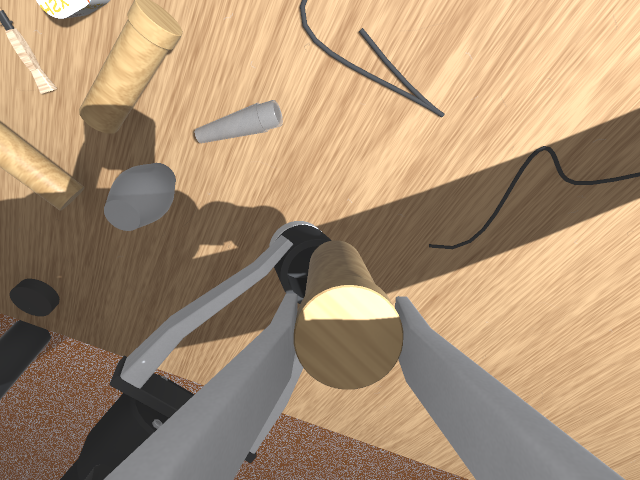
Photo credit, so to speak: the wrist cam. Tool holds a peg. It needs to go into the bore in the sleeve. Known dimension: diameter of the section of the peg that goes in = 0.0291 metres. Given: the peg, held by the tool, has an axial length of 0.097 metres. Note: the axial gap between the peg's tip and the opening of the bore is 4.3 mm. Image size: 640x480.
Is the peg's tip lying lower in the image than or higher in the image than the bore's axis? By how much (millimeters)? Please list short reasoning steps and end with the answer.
Tip at [335, 266], bore at [315, 273]
Gap along the axis ≈ 4.3 mm
Pushed straight in, it lands at [333, 264]
Its miss has a component of 8.1 px toward the top of the picture
Scale that way ≈ 1.7 px/mm
Offset = 8.1 / 1.7 = 4.8 mm
Answer: 4.8 mm higher
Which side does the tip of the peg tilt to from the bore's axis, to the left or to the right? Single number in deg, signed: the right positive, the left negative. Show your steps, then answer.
Tip at [335, 266]
50 mm back along its center line: [340, 292]
If it were straight, that would be at [369, 302]
The difference has a component of 28.3 px to the left
At about 2.26 px/mm, that's 28.3 / 2.26 = 12.5 mm
Its tail end leans asin(12.5 / 50) = 14° that way, so its tip points to the right
Answer: +14
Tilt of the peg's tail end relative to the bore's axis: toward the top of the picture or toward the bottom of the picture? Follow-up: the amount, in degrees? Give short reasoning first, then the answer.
Tip at [335, 266]
50 mm back along its center line: [340, 292]
If it were straight, that would be at [369, 302]
The difference has a component of 11.1 px toward the top of the picture
At about 2.21 px/mm, that's 11.1 / 2.21 = 5.0 mm
Its tail end leans asin(5.0 / 50) = 6° that way, so its tip points toward the bottom of the picture
Answer: 6° up
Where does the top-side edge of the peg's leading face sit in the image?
[335, 240]
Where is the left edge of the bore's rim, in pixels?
[287, 276]
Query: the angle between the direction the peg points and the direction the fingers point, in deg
5
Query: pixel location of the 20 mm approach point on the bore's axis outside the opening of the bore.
[325, 286]
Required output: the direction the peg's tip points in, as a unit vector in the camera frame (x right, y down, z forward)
[0.00, -0.15, 0.99]
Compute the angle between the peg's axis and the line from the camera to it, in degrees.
13
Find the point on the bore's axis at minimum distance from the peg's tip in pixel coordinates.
[317, 276]
